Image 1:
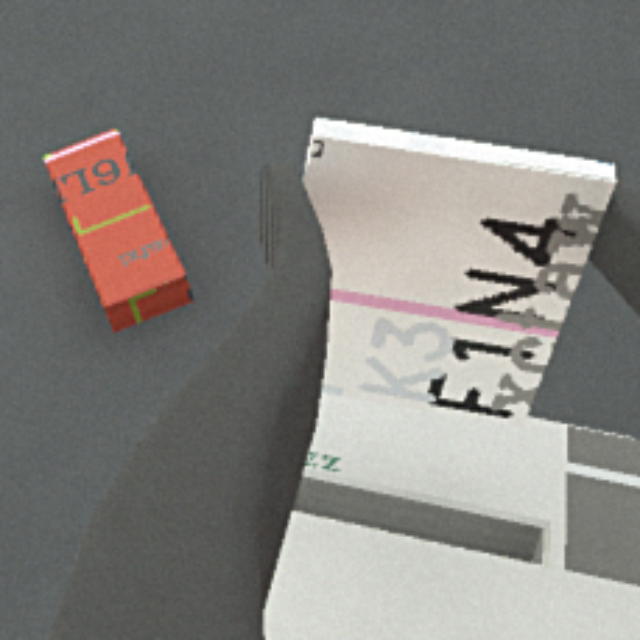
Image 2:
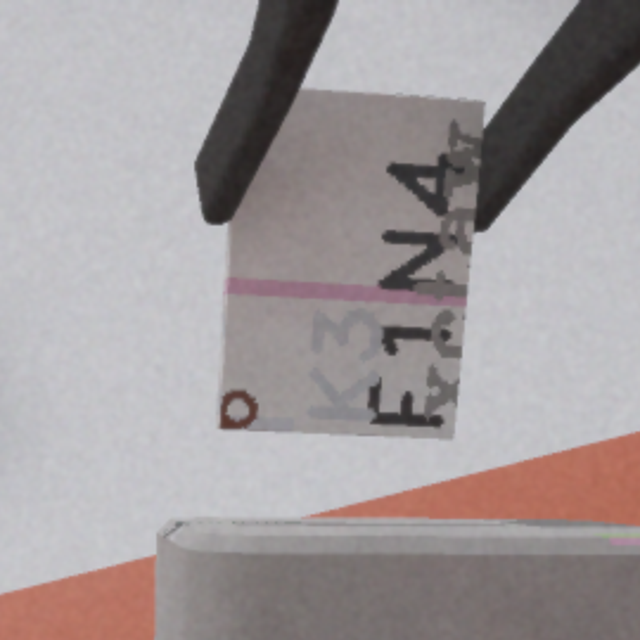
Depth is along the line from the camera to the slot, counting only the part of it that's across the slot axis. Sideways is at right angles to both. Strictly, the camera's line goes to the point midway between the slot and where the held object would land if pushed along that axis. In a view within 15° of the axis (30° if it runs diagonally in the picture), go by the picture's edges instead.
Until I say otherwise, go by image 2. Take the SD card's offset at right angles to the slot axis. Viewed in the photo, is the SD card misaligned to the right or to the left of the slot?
Left

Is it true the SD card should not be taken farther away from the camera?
Yes

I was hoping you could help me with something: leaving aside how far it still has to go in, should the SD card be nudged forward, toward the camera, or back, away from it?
forward

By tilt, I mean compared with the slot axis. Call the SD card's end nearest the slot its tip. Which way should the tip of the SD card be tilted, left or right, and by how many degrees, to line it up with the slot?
Right, 2 degrees

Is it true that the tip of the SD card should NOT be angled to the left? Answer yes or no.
yes

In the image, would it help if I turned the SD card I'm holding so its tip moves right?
Yes
